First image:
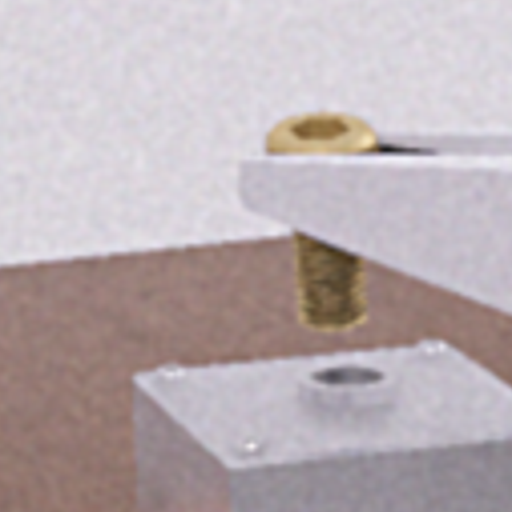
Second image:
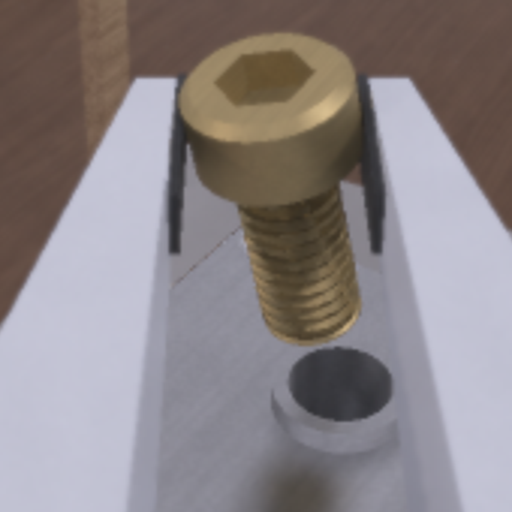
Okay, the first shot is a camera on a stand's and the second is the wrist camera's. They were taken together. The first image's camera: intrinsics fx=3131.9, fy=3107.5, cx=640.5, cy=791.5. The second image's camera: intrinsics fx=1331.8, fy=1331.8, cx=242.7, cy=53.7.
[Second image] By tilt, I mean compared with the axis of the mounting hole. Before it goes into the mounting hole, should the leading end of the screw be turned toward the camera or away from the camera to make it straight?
toward
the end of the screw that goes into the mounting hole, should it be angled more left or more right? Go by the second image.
left
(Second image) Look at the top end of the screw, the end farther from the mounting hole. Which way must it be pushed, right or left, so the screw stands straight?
Right
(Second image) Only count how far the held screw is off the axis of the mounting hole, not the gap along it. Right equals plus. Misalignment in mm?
-4 mm
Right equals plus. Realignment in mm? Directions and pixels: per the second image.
4 mm
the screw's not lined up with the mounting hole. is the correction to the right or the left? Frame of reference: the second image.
to the right
